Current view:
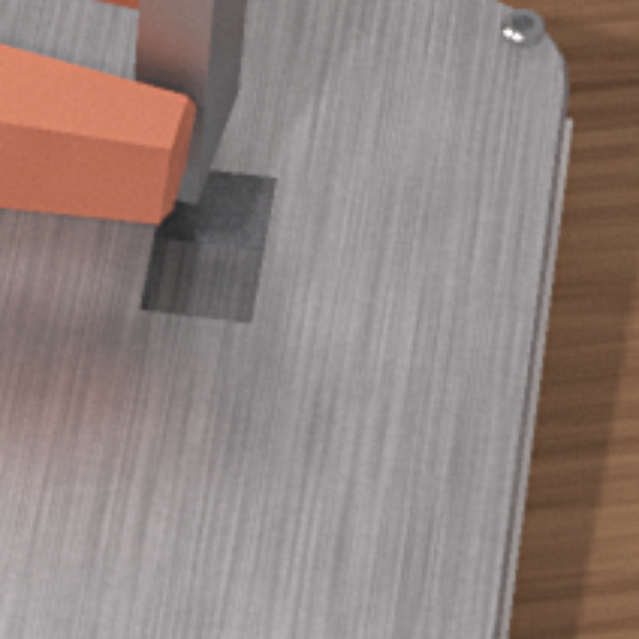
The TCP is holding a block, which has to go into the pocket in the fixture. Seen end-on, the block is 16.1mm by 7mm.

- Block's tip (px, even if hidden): [182, 147]
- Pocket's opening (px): [209, 243]
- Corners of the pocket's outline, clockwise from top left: [167, 164], [277, 177], [251, 323], [139, 309]
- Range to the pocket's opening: 49.2 cm
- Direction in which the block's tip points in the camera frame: [0.04, 0.59, 0.80]
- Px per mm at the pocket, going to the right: 10.2
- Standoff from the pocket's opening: 7.3 mm
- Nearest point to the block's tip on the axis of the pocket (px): [213, 190]
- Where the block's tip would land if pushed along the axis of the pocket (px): [178, 199]

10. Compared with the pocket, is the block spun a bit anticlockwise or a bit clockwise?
clockwise

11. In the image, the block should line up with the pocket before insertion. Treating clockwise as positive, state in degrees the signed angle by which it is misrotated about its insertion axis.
+7°

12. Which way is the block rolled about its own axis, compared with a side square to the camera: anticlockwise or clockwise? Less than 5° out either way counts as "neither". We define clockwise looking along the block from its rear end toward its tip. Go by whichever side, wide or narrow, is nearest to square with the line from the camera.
Clockwise

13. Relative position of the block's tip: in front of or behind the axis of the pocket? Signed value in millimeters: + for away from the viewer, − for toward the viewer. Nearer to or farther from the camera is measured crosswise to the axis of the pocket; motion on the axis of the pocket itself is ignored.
5.7
